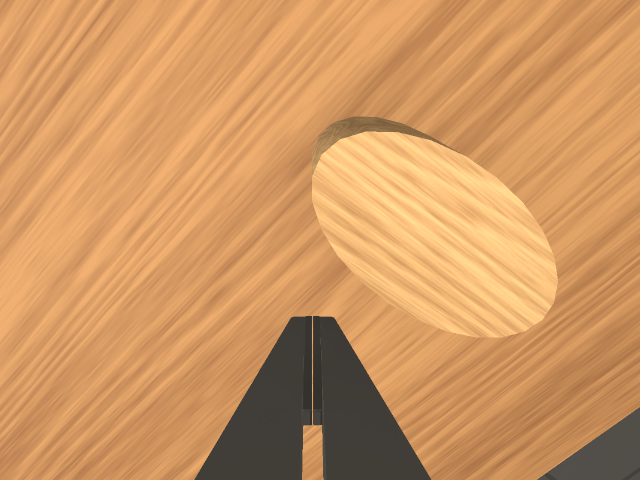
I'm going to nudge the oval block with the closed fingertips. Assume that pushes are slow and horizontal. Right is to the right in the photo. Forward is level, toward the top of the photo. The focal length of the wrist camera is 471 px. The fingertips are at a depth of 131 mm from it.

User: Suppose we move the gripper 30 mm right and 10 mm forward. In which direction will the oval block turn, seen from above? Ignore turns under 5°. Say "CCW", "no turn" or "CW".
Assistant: CCW

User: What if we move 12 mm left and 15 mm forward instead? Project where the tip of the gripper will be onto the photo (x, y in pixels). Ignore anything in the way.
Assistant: (269, 274)

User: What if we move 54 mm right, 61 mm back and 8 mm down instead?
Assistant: (473, 468)

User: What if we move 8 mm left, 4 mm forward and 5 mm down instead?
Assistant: (283, 302)

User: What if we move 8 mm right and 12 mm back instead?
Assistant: (341, 359)

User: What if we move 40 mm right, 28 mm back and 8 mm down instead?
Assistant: (438, 386)

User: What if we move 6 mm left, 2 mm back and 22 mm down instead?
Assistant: (292, 291)
